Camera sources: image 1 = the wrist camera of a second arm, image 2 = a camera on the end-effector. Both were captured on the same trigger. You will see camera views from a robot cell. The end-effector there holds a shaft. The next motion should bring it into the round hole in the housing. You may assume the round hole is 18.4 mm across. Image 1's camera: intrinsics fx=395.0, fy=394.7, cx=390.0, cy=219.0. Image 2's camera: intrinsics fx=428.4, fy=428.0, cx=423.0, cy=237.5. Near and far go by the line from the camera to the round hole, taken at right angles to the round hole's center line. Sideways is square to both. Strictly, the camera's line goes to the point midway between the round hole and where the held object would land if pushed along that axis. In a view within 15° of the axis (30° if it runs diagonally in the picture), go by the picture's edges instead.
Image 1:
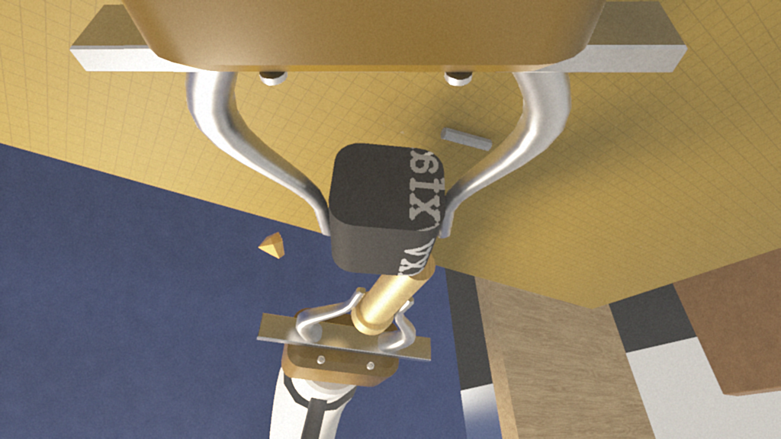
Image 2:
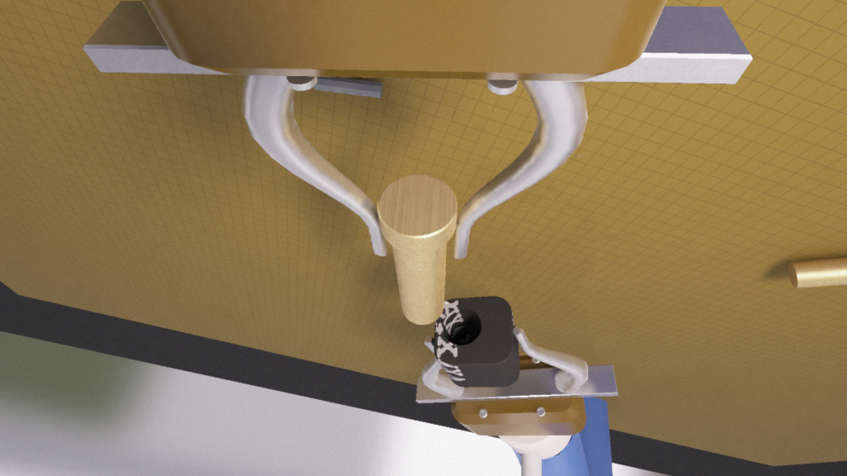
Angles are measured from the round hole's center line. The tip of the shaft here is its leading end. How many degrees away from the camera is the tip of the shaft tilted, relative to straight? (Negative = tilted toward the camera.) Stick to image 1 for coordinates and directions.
5°

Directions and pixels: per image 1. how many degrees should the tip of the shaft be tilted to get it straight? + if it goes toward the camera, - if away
+5°

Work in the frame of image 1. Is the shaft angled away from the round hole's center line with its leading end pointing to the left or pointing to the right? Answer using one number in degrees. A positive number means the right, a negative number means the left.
13

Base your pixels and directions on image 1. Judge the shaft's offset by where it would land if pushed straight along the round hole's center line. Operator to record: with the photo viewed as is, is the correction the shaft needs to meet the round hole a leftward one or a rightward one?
Leftward

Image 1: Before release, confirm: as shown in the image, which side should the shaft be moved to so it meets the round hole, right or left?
Left
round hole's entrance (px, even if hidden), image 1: [393, 233]
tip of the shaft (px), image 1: [416, 261]
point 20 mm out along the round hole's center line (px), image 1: [389, 256]
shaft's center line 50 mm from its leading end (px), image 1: [381, 302]
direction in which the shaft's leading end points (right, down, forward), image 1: [0.33, -0.53, -0.78]
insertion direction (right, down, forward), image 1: [0.09, -0.54, -0.84]
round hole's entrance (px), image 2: [462, 326]
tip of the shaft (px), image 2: [422, 304]
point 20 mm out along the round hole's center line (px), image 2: [453, 307]
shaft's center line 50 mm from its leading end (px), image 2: [419, 242]
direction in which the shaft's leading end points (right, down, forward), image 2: [0.02, 0.55, 0.84]
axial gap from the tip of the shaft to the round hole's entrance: 23.5 mm
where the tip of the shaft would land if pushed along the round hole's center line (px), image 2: [435, 326]
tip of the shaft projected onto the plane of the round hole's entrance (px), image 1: [425, 235]

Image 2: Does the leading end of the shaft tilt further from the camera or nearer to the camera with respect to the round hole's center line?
further

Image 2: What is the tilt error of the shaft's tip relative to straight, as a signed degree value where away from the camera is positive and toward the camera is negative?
+8°
